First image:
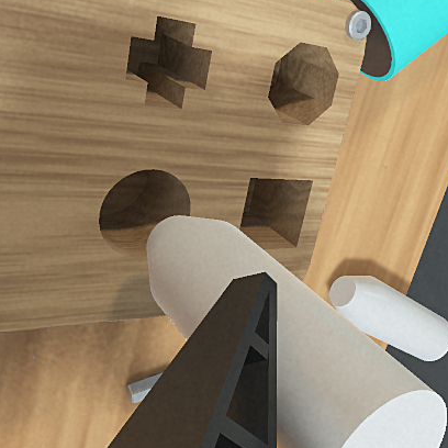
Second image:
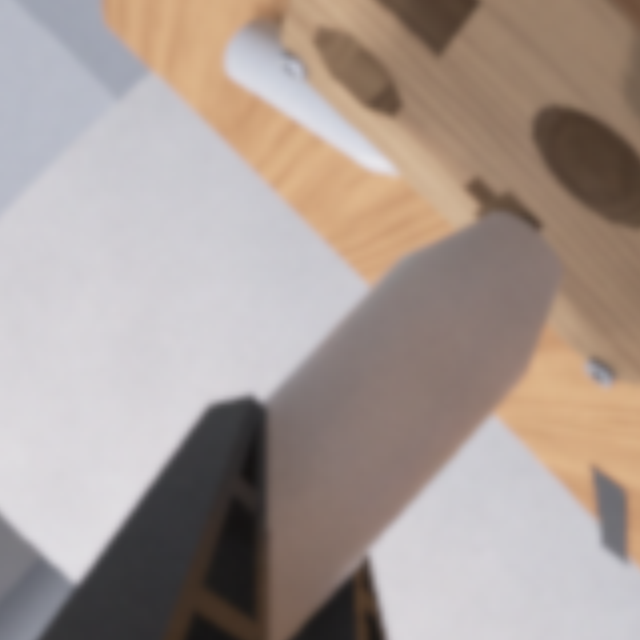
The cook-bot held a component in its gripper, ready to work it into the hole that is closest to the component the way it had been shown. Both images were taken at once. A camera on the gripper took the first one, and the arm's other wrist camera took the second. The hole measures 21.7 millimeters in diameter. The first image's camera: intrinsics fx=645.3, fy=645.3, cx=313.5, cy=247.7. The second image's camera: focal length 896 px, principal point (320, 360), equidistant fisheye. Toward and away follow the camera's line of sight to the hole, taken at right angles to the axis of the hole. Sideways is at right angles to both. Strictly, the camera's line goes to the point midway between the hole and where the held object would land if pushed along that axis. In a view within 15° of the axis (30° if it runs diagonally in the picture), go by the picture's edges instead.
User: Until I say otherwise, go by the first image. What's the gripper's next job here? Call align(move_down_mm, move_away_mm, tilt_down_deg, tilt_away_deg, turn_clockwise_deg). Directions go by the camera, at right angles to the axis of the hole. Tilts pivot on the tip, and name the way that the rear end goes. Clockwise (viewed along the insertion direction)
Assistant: align(0.0, 0.1, 0, 0, 0)
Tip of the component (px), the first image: (174, 242)
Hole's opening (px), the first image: (146, 214)
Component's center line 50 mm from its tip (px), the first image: (308, 376)
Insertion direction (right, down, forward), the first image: [-0.57, -0.42, 0.71]
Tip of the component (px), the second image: (525, 247)
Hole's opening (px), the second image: (595, 168)
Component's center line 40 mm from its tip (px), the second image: (310, 482)
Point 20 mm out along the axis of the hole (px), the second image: (502, 272)
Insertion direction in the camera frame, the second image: [0.68, -0.72, 0.14]
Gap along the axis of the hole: 15.3 mm
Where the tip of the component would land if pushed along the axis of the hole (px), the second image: (595, 169)
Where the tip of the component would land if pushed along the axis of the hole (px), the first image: (146, 214)
